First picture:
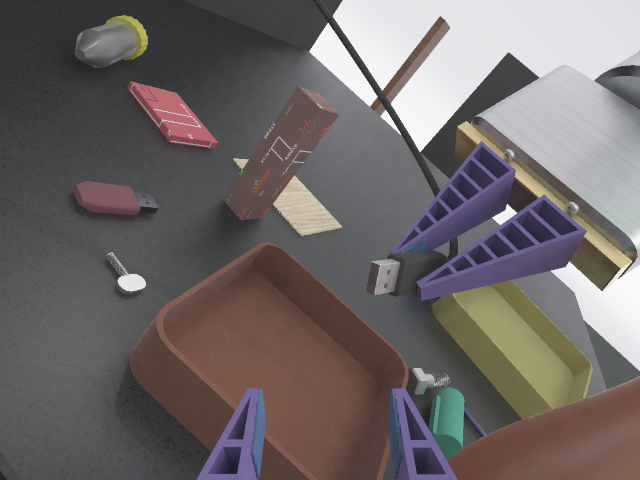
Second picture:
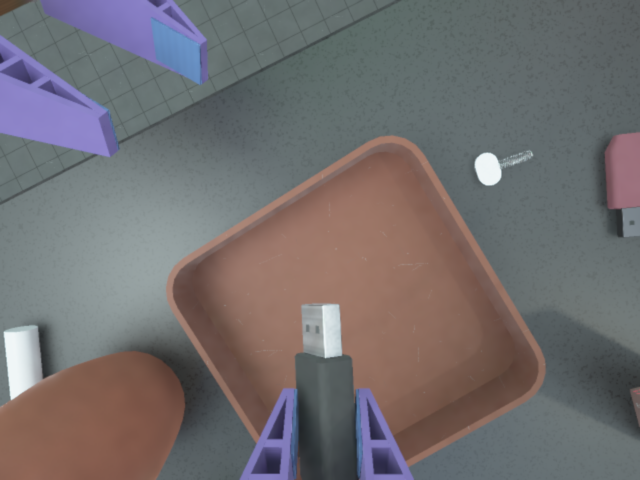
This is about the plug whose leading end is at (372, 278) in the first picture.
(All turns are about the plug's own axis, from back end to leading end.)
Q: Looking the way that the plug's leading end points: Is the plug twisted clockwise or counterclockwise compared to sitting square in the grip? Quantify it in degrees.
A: Clockwise, 27.7°
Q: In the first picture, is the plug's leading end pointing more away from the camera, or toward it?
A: Toward
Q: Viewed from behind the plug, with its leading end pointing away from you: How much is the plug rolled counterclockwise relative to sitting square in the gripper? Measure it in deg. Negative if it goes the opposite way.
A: -27.7
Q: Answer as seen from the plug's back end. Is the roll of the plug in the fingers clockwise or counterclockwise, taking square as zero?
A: Clockwise
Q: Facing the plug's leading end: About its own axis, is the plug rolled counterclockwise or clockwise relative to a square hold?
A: Counterclockwise
